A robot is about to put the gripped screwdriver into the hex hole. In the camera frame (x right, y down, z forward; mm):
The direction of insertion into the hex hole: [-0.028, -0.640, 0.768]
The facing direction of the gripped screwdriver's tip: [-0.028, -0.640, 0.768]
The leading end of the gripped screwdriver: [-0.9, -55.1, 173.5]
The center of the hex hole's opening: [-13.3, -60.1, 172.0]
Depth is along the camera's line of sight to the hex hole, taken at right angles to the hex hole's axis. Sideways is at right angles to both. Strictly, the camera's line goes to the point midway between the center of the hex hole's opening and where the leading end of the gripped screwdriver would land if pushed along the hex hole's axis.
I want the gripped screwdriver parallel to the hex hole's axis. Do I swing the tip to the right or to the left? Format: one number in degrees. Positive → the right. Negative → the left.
0.0
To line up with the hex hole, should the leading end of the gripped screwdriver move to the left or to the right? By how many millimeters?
Left, 12.5 mm
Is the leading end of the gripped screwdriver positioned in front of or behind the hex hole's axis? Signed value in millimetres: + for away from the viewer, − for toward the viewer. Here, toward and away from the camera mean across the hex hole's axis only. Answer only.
4.3
